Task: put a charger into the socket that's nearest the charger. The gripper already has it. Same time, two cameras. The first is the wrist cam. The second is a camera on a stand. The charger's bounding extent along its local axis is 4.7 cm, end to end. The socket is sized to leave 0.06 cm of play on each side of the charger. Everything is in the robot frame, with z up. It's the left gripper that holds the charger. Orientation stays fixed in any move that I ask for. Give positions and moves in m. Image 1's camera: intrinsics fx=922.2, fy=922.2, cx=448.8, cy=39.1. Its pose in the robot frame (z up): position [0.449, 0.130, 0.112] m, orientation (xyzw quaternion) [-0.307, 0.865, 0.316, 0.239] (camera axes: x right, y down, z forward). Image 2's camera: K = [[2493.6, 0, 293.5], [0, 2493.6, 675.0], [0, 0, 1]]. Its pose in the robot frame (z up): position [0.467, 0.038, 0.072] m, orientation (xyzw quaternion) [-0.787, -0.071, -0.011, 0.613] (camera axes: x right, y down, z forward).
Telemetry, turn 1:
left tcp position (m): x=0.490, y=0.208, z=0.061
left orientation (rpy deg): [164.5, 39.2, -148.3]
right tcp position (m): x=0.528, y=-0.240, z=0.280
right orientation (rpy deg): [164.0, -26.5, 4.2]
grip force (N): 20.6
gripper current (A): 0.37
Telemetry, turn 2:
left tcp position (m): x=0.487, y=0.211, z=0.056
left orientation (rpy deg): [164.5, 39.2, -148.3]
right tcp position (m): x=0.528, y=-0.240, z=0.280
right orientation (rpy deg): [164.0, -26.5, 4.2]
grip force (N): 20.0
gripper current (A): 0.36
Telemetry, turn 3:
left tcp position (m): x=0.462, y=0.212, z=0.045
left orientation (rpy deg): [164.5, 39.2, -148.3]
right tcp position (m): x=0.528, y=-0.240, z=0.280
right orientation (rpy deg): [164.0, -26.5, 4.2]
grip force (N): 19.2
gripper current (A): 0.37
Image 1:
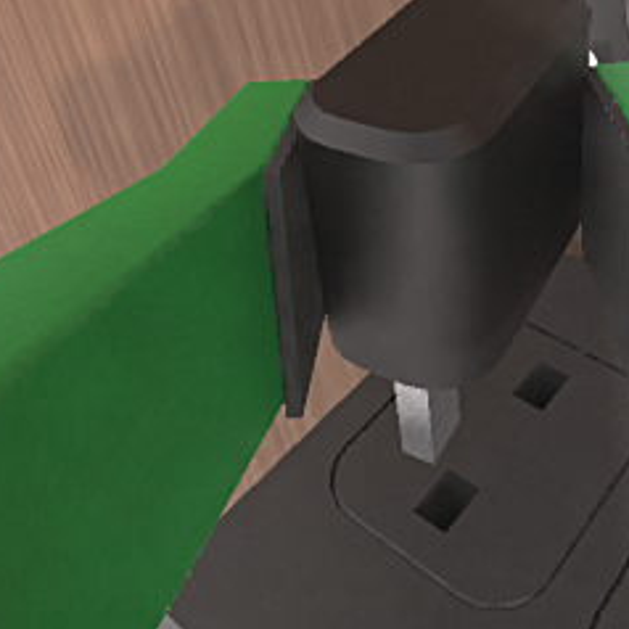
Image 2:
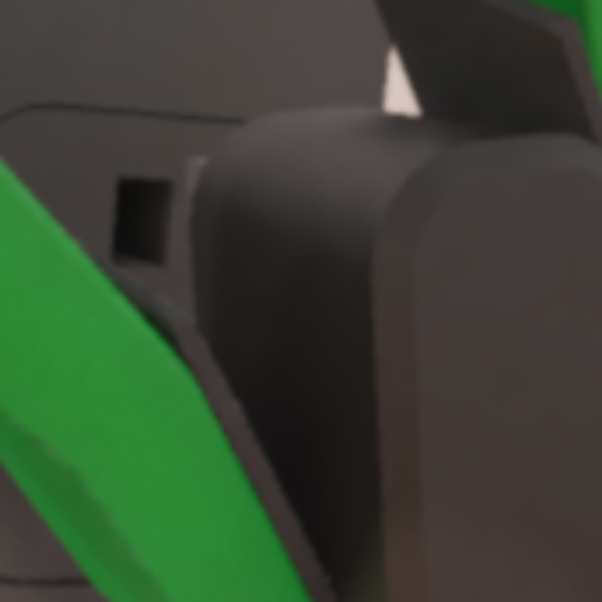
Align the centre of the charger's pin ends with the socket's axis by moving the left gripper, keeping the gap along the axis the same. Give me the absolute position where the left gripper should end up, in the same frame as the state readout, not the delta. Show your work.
Now at x=0.462, y=0.212, z=0.045
Move by x=0.000, y=0.000, z=-0.004
x: 0.462 + 0.000 = 0.462
y: 0.212 + 0.000 = 0.212
z: 0.045 - 0.004 = 0.041
Answer: x=0.462, y=0.212, z=0.041
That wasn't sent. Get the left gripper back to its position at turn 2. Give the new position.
x=0.487, y=0.211, z=0.056
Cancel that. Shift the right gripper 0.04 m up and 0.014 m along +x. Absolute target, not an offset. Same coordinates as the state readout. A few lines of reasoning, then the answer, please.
Now at x=0.528, y=-0.240, z=0.280
Move by x=0.014, y=0.000, z=0.040
x: 0.528 + 0.014 = 0.542
y: -0.240 + 0.000 = -0.240
z: 0.280 + 0.040 = 0.320
Answer: x=0.542, y=-0.240, z=0.320
